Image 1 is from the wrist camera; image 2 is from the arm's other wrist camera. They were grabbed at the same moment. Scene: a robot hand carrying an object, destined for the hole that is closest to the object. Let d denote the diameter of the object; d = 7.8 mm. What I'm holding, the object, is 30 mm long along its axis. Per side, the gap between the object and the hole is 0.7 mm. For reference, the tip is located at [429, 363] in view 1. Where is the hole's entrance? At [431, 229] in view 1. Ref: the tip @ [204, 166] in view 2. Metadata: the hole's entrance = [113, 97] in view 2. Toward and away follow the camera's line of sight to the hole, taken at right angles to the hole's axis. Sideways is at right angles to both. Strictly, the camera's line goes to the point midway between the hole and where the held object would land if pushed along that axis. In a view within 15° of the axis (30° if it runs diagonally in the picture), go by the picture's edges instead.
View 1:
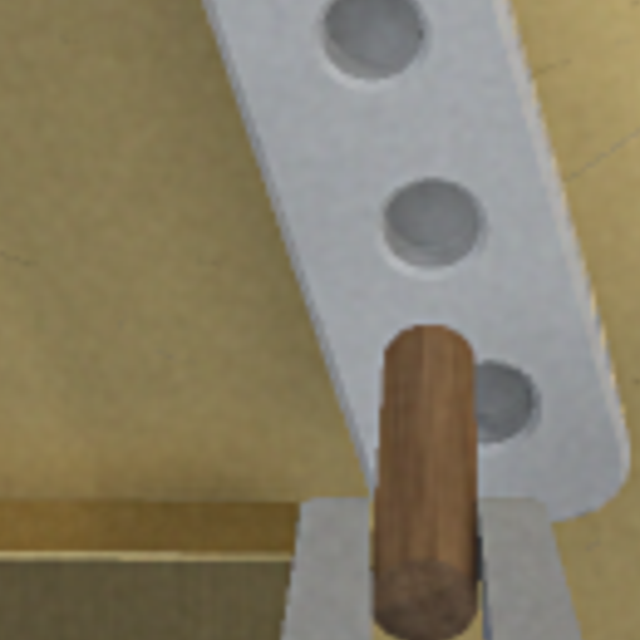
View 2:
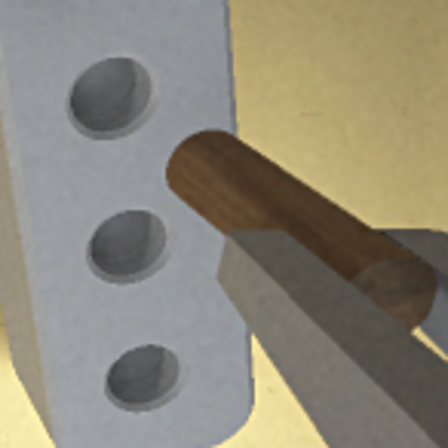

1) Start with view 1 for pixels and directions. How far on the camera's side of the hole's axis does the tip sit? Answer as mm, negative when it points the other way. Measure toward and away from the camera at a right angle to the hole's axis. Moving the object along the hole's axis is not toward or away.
-1.1

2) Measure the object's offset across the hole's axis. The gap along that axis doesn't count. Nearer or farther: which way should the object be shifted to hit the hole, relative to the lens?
Nearer

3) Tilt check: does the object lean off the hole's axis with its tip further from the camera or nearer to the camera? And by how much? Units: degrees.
Nearer, 3 degrees

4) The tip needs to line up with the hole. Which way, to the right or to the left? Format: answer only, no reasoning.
Right

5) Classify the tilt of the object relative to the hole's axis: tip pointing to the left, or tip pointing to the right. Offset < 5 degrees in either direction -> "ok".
ok

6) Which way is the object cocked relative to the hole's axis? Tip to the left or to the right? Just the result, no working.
Right

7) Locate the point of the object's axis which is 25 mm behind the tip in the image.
[424, 556]

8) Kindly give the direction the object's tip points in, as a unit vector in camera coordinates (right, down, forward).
[0.05, -0.41, 0.91]

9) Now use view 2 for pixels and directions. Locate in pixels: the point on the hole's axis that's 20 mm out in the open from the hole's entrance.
[184, 168]

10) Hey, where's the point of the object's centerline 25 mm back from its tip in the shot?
[351, 274]

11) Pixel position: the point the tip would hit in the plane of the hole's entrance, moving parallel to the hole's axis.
[123, 87]

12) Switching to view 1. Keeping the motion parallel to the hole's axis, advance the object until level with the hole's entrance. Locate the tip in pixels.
[421, 241]

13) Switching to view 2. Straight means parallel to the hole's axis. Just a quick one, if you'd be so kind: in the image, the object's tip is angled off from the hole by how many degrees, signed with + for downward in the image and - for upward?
+4°

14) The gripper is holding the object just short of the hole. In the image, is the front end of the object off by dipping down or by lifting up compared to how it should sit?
down
